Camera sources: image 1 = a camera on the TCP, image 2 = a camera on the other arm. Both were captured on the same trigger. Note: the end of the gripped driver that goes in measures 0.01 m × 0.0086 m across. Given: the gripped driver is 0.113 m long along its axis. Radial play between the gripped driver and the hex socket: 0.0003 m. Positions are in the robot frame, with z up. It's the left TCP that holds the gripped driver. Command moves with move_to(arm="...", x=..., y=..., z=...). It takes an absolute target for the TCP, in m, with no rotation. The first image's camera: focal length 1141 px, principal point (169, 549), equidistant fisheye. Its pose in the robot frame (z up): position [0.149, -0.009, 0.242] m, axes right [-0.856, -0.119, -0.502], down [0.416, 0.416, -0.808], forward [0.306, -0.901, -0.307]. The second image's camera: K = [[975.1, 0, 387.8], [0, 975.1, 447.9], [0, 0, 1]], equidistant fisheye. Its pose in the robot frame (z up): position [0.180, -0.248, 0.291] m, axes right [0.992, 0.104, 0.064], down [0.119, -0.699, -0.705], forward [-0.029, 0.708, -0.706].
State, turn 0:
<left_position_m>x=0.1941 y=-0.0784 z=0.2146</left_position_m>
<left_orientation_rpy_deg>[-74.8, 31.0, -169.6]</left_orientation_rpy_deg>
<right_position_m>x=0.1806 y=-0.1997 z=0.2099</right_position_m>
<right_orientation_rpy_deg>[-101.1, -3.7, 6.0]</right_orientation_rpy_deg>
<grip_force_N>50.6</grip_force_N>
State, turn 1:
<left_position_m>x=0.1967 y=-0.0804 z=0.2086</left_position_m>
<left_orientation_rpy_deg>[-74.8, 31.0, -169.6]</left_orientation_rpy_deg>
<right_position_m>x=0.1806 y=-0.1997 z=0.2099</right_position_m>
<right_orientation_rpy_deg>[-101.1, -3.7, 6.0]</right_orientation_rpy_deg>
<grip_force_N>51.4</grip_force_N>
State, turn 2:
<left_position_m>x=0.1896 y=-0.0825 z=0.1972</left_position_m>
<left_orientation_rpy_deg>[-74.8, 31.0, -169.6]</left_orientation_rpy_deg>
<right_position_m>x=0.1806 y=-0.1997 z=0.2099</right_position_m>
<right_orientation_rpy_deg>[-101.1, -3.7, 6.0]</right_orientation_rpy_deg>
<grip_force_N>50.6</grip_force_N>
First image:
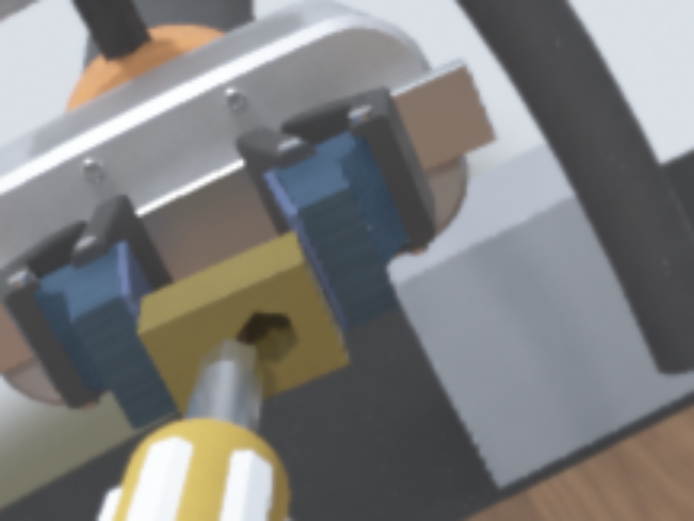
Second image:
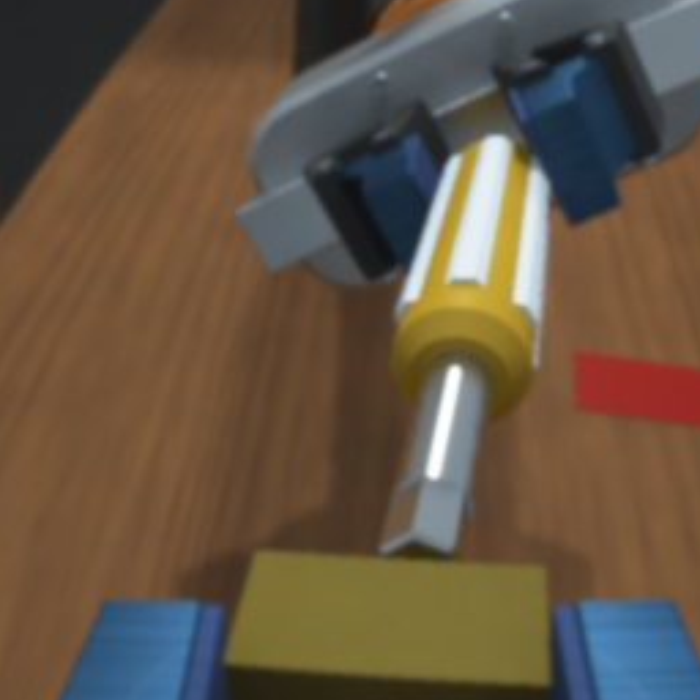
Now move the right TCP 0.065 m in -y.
move_to(arm="right", x=0.1806, y=-0.2647, z=0.2099)
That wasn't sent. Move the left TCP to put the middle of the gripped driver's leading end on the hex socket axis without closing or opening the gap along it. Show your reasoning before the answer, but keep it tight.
Now at x=0.1896 y=-0.0825 z=0.1972
Move by x=-0.0055 y=-0.0004 z=-0.0021
x: 0.1896 - 0.0055 = 0.1841
y: -0.0825 - 0.0004 = -0.0829
z: 0.1972 - 0.0021 = 0.1951
=> move_to(arm="left", x=0.1841, y=-0.0829, z=0.1951)
